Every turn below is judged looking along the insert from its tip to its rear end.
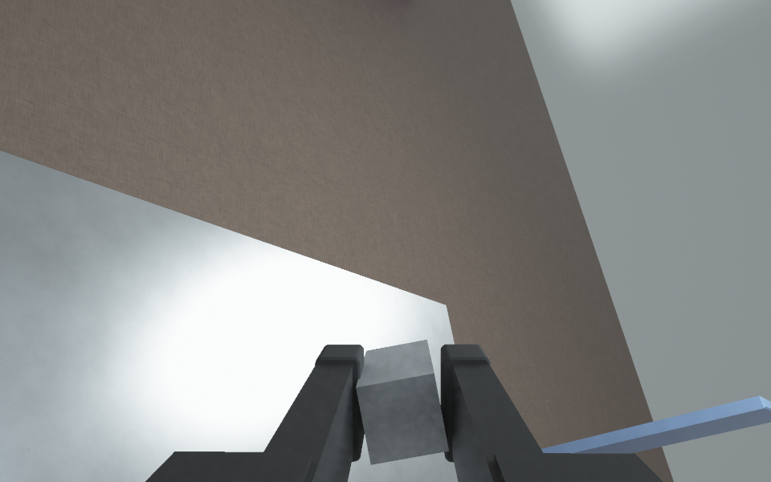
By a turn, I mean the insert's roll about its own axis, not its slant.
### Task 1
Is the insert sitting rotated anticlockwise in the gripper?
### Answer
no
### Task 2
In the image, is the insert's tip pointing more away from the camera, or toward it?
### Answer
away
